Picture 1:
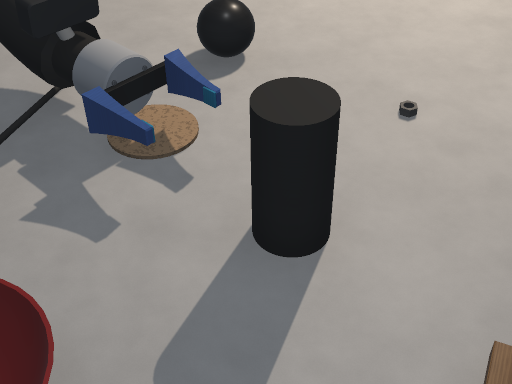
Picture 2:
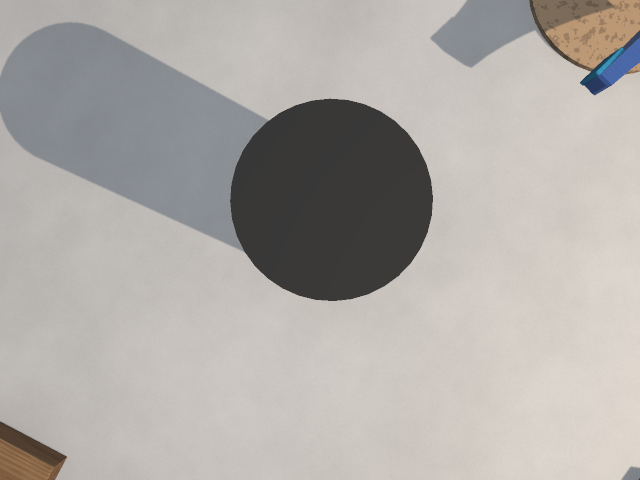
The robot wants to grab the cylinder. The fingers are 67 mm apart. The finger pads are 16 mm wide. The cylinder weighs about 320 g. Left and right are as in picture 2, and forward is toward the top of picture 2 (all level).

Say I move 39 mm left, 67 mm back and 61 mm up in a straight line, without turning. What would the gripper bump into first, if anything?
Nothing
